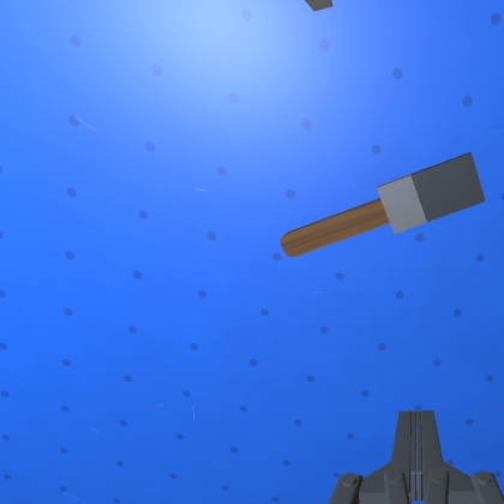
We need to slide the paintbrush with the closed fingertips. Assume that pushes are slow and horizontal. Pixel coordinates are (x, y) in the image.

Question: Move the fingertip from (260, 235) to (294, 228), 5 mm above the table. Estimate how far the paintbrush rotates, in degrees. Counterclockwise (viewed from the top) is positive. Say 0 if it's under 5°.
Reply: 0
